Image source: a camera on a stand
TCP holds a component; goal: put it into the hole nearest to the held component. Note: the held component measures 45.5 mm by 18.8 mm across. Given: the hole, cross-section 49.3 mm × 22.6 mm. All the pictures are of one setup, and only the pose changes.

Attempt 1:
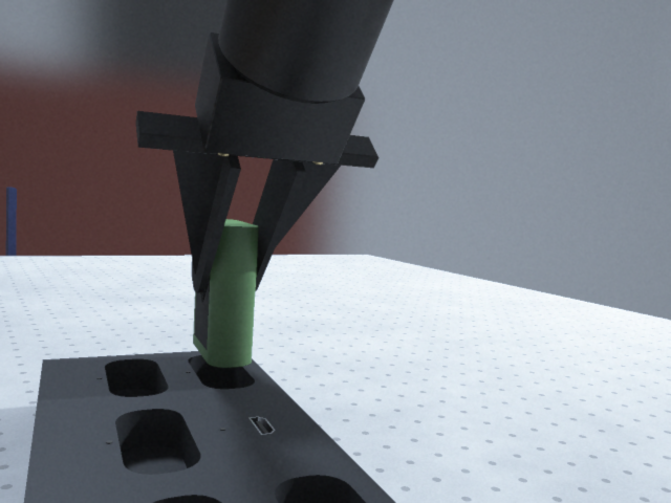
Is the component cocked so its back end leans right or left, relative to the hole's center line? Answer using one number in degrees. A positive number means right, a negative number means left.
0

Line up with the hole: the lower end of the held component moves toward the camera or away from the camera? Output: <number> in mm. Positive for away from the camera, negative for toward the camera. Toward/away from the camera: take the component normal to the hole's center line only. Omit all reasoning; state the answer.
0.0

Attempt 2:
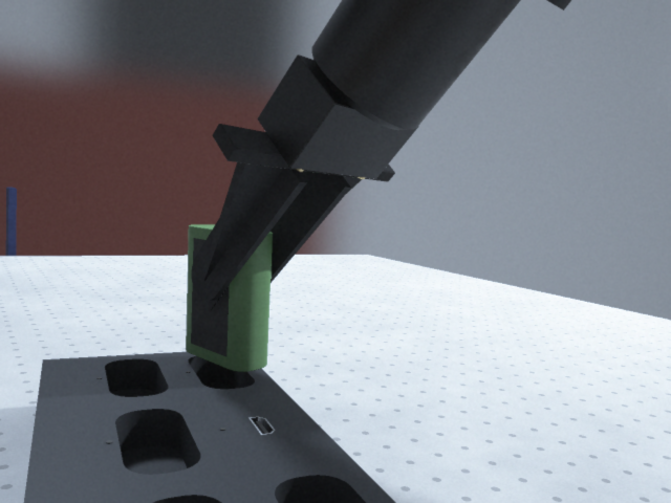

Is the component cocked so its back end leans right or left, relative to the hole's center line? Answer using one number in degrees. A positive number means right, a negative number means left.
-1

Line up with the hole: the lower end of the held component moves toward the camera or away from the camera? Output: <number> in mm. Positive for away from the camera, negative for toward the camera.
-2.1

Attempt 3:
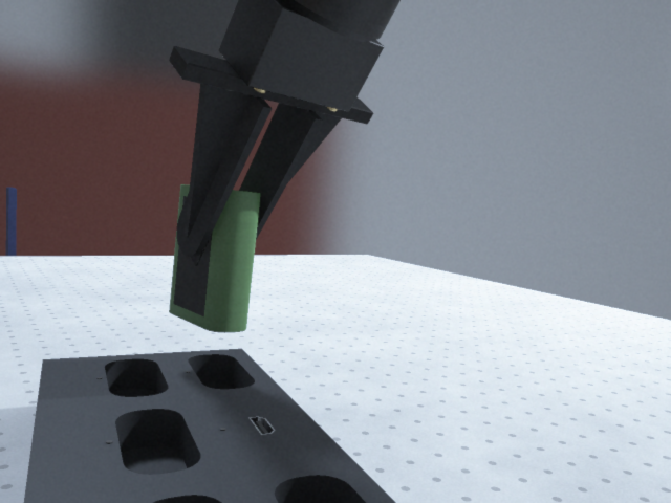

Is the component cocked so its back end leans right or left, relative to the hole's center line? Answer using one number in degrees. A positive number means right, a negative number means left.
3

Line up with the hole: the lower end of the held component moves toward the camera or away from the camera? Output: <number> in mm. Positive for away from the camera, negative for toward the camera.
1.1

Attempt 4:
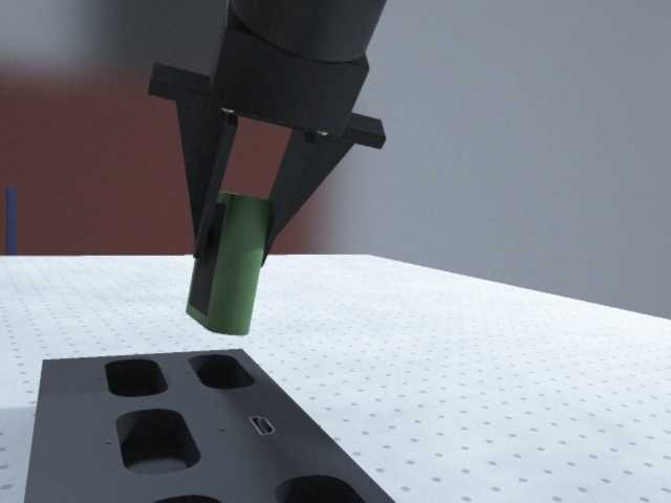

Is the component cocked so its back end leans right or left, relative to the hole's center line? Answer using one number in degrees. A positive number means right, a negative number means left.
7

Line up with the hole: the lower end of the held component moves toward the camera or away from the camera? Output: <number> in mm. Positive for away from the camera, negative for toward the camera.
-3.5
